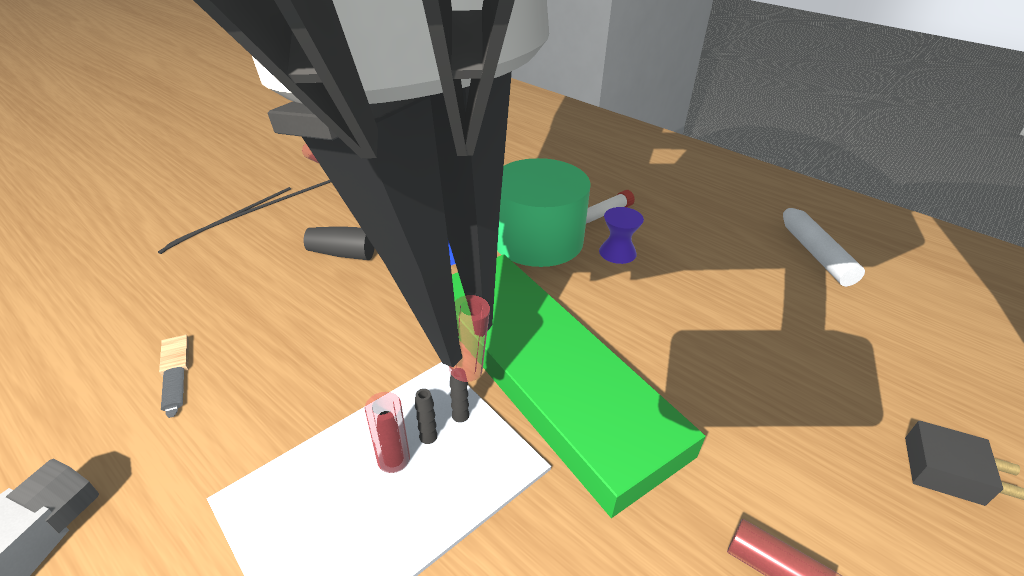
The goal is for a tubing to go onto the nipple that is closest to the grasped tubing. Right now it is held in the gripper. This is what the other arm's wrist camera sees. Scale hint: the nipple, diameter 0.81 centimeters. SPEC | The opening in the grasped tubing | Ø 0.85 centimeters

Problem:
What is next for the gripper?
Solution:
Tilt the tubing's back end 5 degrees left and 3 degrees away from the camera, pivoting on its leading end. Shift the tubing 3 mm left and 3 mm away from the camera. Then push it straight on.
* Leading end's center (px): (465, 368)
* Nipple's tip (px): (458, 373)
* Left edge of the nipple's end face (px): (450, 373)
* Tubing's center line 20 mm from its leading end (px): (468, 336)
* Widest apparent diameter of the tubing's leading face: 33 px
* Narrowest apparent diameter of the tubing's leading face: 26 px
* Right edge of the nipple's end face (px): (465, 372)
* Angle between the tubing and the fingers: 15 degrees
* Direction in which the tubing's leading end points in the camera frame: [-0.11, 0.74, 0.67]
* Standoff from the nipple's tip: 5 mm
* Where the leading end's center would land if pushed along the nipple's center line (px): (466, 377)
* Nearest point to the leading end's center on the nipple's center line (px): (457, 364)
